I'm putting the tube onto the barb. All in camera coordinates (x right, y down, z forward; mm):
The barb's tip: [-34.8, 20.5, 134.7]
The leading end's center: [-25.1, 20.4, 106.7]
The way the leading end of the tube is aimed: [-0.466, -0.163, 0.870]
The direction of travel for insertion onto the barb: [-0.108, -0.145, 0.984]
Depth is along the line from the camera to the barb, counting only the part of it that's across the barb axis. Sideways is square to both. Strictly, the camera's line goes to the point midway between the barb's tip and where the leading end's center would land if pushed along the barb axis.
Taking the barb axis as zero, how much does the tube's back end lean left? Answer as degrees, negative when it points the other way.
-20.4

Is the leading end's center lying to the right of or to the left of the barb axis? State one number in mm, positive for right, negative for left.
4

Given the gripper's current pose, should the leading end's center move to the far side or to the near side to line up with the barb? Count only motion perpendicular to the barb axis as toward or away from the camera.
Far side
